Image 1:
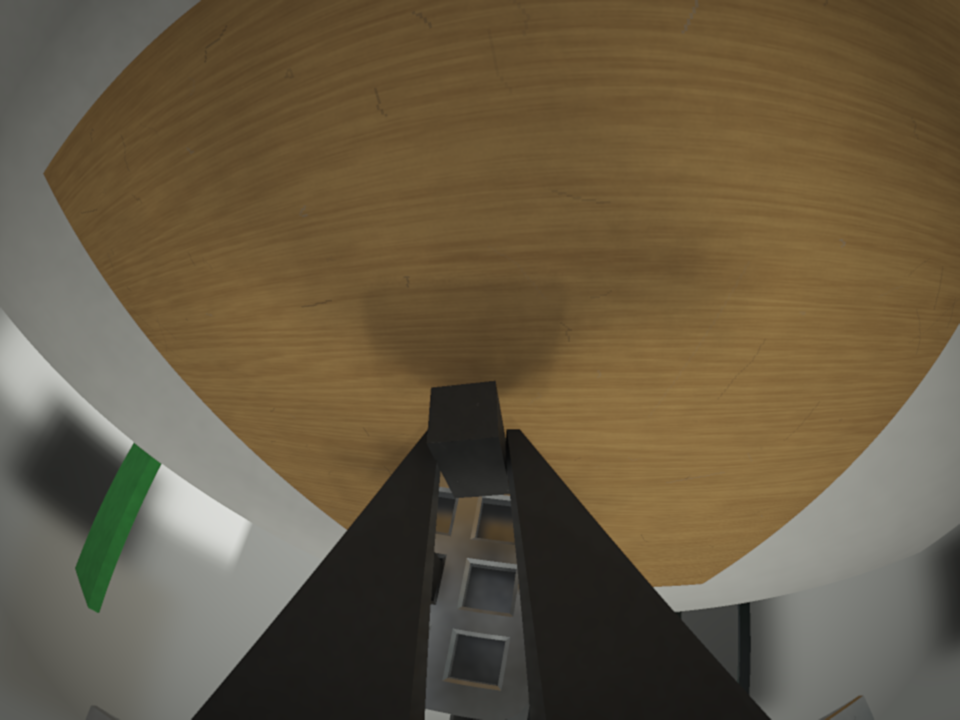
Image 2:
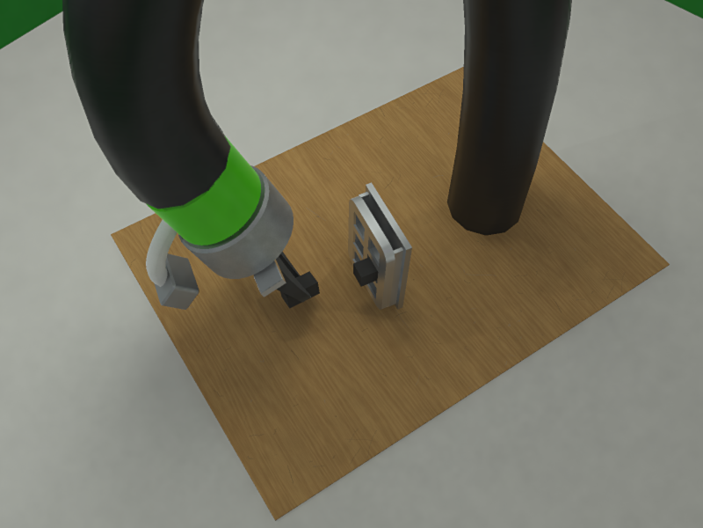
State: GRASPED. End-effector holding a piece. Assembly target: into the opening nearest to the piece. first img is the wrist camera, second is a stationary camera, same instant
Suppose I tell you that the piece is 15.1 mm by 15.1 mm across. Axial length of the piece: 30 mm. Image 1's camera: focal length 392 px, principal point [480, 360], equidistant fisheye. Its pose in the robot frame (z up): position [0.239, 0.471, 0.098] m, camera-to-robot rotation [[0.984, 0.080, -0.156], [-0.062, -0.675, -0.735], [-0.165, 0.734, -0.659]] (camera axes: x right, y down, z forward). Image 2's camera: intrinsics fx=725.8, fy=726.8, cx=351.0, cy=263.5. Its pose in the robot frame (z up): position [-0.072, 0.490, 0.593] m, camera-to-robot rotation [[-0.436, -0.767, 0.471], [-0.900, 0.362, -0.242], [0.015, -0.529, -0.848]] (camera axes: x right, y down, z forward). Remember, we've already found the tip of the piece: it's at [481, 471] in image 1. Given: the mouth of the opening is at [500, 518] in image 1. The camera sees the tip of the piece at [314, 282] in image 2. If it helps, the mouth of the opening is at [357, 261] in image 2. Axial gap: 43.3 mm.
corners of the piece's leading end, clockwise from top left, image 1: [455, 450], [507, 446], [510, 494], [454, 498]
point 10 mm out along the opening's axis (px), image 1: [500, 509]
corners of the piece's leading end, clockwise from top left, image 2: [309, 271], [317, 282], [319, 293], [311, 282]
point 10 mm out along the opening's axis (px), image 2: [347, 265]
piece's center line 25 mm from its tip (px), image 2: [289, 294]
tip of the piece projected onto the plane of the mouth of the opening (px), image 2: [359, 264]
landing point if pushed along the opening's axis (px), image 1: [488, 521]

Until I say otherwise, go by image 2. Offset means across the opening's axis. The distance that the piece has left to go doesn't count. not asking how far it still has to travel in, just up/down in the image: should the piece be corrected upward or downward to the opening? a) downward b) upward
b

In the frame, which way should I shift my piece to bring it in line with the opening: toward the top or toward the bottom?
top

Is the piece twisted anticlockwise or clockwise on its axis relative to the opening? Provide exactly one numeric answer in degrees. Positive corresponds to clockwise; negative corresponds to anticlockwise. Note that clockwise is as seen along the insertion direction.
-11

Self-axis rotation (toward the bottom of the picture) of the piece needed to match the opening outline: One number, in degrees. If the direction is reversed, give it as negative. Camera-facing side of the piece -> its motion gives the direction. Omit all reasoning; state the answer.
11

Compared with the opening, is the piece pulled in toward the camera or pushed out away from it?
Pulled in

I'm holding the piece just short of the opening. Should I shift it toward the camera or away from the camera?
I should shift it away from the camera.

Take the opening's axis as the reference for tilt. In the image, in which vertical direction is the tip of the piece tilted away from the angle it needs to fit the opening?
Up

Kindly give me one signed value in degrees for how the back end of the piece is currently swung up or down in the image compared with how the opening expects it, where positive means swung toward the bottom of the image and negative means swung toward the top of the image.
+4°

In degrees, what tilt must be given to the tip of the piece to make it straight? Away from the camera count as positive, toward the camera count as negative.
-3°
